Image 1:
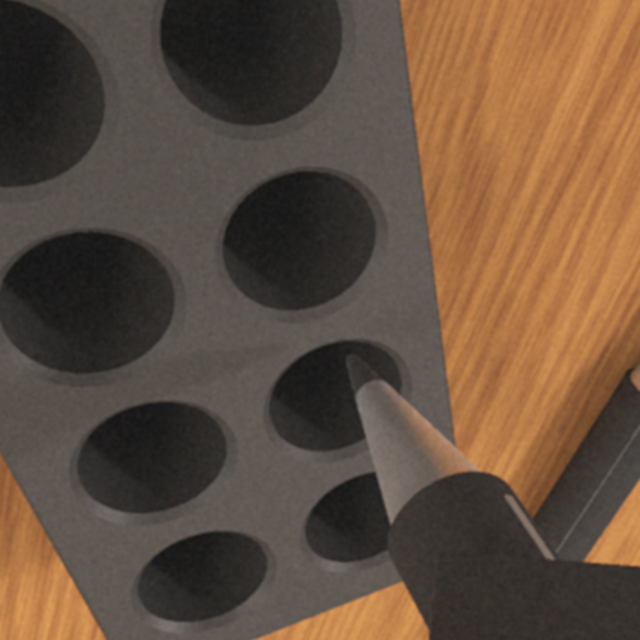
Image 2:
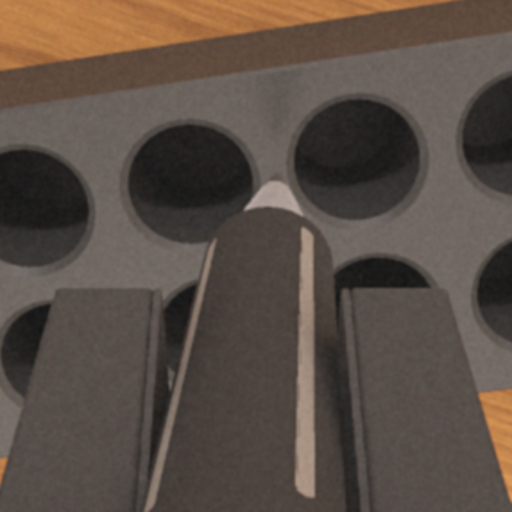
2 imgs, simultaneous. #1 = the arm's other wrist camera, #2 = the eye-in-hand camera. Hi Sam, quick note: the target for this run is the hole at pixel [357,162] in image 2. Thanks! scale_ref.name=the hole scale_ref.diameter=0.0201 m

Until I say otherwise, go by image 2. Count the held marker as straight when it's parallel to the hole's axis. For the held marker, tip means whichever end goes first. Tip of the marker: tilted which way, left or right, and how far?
3° to the right
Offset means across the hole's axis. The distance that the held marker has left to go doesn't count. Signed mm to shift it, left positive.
-12.6 mm
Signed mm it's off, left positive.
12.6 mm
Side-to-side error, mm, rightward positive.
-12.6 mm
